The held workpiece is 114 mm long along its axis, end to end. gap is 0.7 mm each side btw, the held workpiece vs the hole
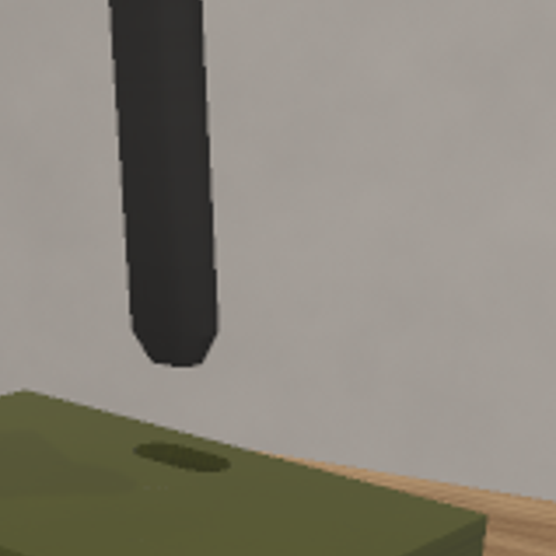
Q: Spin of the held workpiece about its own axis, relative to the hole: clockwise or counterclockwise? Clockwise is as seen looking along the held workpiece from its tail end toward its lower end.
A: clockwise

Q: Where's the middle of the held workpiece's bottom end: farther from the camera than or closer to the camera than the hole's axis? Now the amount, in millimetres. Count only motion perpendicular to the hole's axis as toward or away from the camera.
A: 8.3 mm closer

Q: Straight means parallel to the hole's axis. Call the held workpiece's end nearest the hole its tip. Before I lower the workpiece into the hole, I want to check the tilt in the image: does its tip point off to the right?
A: Yes

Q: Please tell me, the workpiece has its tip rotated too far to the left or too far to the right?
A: Too far to the right.
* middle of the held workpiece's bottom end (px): (176, 361)
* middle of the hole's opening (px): (182, 457)
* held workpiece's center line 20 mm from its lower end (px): (166, 199)
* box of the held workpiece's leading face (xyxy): [150, 355, 202, 367]
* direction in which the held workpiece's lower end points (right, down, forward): [0.09, 0.96, 0.28]
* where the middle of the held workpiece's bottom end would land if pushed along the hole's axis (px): (168, 475)
